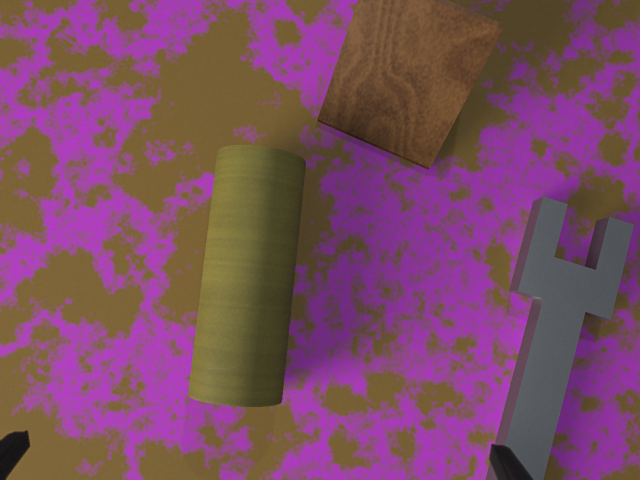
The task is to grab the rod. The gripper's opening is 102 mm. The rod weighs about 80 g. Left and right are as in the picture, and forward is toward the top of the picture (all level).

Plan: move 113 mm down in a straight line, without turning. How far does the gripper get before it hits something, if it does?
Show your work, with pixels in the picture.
Path of the gripper's tip: (261, 444) to (284, 378)
Height above the table: 104 mm to -9 mm
After 104 mm, a finger hits the table at (408, 389).
Answer: About 104 mm
